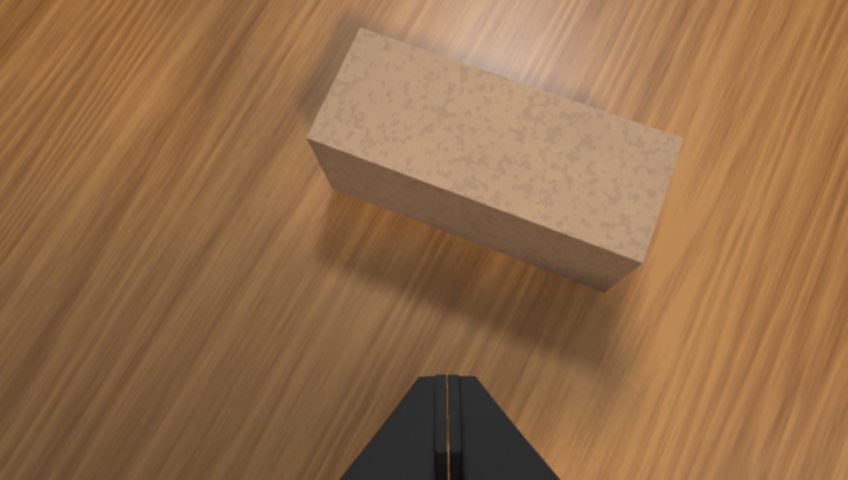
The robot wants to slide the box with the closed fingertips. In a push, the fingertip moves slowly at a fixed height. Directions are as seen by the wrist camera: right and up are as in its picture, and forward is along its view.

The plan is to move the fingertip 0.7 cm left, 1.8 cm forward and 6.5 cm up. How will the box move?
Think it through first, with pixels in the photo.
The push goes from (447, 393) to (413, 71).
In the photo, it goes mostly up.
The center of mass is at (488, 166). Projected to the push's height, it's at (491, 147).
The push's line passes left of the center of mass.
Pushing up, left of the center of mass, turns it clockwise.
Answer: It slides, and turns clockwise by about 35° (seen from above).
